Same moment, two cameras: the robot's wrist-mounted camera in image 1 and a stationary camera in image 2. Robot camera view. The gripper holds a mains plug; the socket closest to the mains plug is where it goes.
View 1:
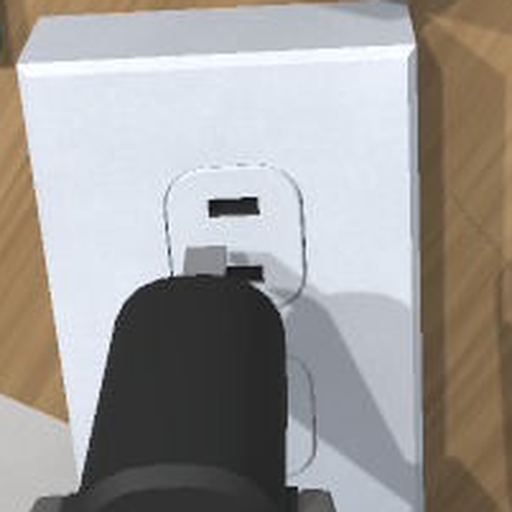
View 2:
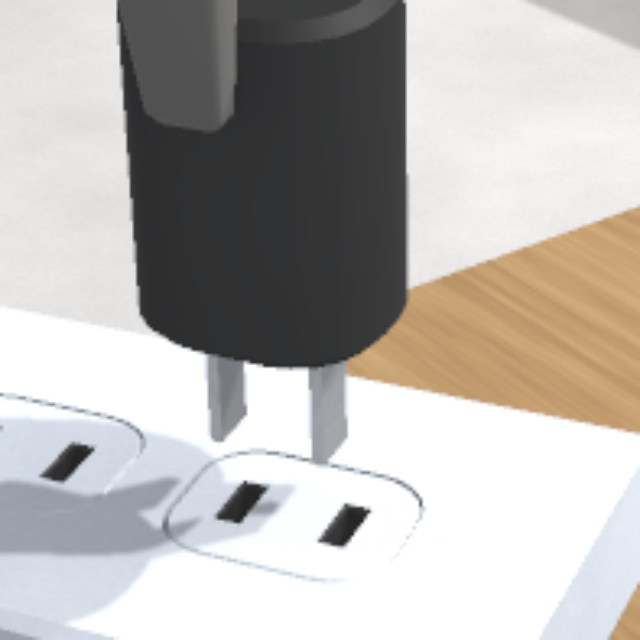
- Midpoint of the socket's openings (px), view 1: [236, 241]
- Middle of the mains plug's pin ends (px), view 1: [209, 283]
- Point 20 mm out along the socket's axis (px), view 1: [230, 317]
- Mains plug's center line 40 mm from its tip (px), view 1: [189, 469]
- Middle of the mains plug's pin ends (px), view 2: [278, 441]
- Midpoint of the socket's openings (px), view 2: [292, 513]
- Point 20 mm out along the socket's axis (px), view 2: [286, 362]
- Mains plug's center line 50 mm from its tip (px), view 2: [261, 34]
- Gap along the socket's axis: 6 mm
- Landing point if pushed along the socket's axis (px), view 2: [280, 488]
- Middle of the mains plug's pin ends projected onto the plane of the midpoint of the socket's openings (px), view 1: [211, 260]
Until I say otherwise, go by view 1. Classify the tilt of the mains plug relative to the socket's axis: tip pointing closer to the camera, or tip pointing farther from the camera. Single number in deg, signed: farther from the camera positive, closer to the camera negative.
0
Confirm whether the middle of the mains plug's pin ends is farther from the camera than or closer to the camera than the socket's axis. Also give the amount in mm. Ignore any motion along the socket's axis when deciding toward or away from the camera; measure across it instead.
Farther, 4 mm
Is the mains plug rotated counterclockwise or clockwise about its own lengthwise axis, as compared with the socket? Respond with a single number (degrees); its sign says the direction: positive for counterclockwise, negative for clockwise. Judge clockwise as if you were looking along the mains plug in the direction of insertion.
-1
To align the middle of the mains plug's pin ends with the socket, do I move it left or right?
Right
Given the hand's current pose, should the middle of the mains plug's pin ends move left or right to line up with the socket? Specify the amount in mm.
Right, 4 mm
